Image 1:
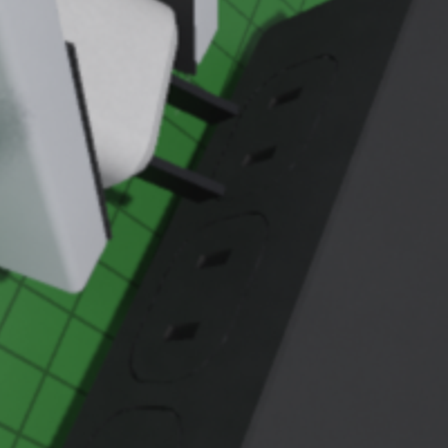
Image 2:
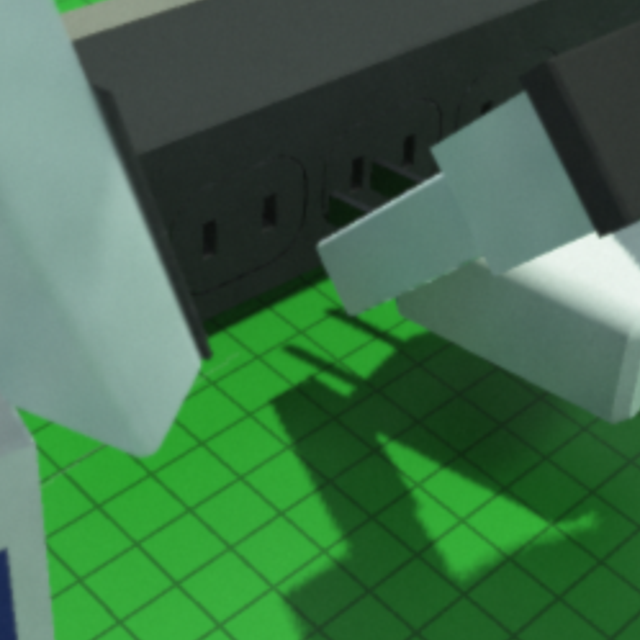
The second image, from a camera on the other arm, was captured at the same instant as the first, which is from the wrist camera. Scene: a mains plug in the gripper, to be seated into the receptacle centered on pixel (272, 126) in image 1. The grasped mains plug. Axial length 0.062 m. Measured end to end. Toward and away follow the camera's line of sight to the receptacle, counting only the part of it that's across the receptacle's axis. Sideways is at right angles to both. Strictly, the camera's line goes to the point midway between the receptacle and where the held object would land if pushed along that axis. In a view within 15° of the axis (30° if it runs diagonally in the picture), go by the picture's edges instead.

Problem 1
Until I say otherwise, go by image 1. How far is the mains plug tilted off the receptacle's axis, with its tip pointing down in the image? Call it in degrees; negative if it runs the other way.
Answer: -14
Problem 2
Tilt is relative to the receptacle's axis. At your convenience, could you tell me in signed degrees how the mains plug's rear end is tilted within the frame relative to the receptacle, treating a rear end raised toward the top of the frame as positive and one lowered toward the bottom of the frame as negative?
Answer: -14°
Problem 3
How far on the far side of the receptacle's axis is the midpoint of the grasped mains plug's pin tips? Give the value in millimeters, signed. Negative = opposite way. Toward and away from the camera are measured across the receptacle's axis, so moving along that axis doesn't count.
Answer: -15.4
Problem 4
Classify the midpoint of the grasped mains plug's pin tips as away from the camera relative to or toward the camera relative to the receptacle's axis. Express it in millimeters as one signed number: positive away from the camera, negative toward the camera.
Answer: -15.4
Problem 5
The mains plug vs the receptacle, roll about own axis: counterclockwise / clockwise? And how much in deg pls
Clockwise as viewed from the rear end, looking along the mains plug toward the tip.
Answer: 0°
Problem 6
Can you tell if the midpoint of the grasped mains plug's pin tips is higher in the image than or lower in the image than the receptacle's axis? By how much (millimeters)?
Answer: lower, 8.8 mm
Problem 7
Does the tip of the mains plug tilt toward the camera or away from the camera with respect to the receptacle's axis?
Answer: away
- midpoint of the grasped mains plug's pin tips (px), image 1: (220, 155)
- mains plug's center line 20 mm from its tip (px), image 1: (106, 103)
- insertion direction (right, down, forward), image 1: [0.69, 0.59, 0.42]
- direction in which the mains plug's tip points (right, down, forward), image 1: [0.78, 0.35, 0.51]
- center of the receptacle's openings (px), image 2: (239, 225)
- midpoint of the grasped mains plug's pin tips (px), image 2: (351, 188)
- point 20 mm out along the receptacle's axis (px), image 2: (309, 284)
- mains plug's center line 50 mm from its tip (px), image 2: (602, 308)
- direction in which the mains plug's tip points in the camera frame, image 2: [-0.84, -0.35, 0.40]
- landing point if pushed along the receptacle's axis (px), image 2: (314, 161)
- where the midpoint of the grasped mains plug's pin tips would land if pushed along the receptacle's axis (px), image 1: (268, 197)
